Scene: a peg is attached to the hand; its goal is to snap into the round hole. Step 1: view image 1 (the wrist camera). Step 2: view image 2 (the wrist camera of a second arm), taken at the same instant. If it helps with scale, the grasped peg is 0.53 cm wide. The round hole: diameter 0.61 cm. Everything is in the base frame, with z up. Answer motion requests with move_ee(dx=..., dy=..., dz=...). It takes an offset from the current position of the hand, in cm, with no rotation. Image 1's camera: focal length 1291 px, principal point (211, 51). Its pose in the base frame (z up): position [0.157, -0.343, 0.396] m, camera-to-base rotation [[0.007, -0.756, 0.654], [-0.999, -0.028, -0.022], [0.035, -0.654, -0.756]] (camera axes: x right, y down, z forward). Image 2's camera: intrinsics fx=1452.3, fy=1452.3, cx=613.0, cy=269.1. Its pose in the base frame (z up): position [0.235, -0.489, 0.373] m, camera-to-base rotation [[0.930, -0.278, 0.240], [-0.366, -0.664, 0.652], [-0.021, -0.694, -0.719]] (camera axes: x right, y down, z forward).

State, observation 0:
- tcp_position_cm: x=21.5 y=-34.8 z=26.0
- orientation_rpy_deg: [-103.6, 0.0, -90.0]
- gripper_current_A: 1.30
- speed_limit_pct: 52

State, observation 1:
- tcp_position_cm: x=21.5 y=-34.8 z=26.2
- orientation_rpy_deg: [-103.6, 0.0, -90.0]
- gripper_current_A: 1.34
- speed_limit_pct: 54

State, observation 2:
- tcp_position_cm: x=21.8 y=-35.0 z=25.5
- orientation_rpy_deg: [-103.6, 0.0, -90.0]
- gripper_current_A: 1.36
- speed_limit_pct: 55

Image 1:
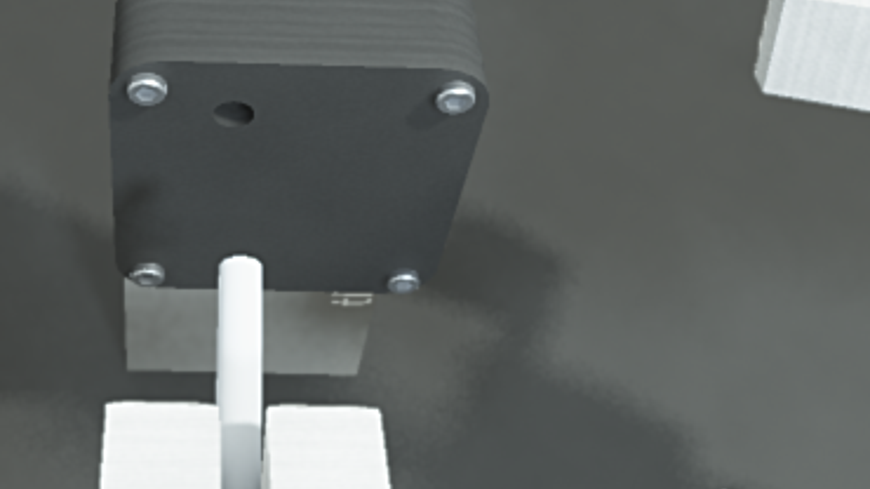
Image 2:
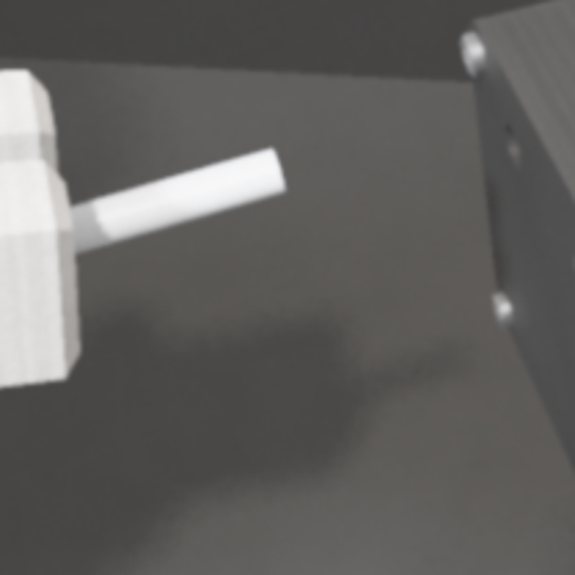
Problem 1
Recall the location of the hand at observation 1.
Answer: x=21.5 y=-34.8 z=26.2

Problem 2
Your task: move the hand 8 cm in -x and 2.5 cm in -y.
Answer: move_ee(dx=-8.0, dy=-2.5, dz=0.0)

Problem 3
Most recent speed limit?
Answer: 55%

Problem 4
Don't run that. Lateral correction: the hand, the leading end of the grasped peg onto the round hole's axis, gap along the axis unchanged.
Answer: move_ee(dx=0.0, dy=0.0, dz=-0.7)
